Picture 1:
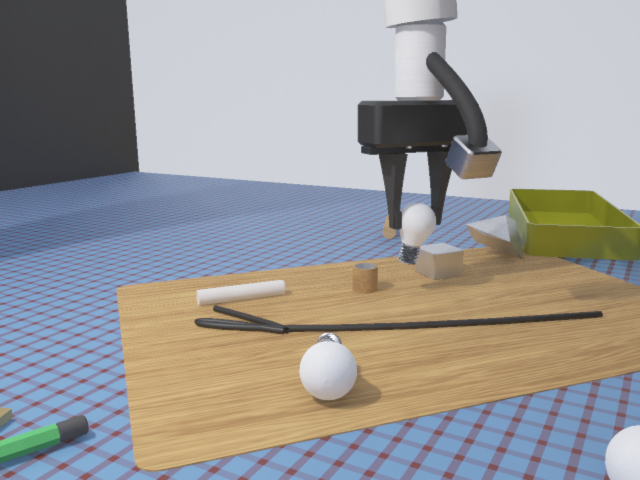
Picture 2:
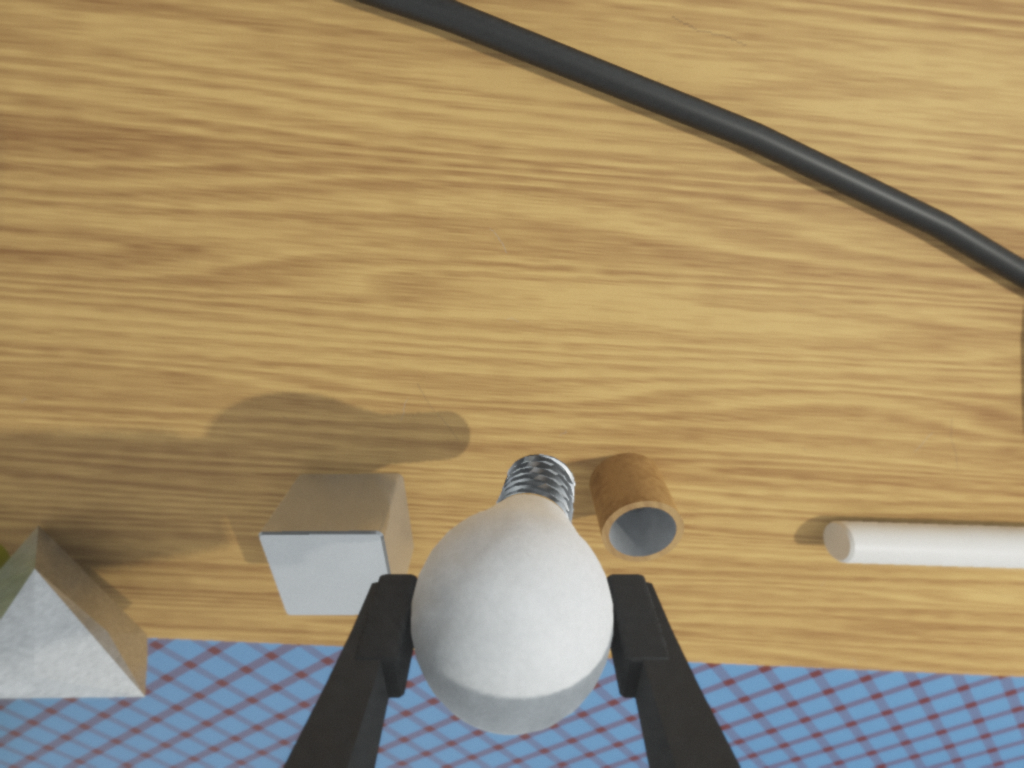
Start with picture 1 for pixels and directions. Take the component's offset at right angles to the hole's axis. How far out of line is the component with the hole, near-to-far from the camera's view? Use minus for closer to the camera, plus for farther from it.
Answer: -4.6 mm
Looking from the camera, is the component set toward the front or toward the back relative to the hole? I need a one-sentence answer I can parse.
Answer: It is set toward the front.
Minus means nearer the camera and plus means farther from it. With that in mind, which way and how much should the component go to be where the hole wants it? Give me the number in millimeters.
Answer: +4.6 mm
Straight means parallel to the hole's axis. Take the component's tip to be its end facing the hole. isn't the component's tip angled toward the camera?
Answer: yes
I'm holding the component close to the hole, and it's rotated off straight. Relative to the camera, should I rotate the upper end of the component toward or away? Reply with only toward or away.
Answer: toward
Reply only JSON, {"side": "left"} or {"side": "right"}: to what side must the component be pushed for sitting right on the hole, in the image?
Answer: {"side": "left"}
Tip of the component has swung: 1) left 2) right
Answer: 1
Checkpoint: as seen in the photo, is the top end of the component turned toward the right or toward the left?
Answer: right
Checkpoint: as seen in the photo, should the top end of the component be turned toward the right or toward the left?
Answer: left
